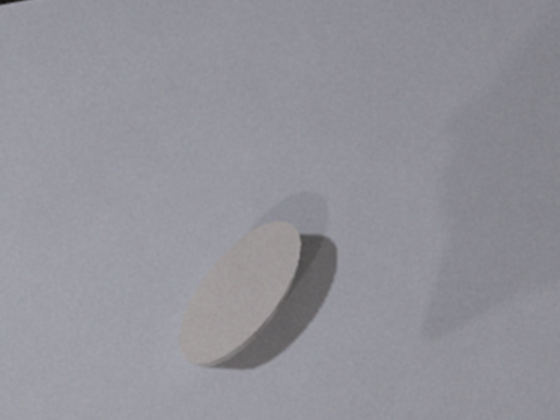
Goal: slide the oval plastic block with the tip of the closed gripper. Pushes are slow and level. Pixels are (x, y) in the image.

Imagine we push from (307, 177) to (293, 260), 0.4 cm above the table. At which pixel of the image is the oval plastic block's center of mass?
(242, 294)

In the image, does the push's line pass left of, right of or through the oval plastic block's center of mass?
Right of it

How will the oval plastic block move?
It slides, and turns clockwise by about 15° (seen from above).
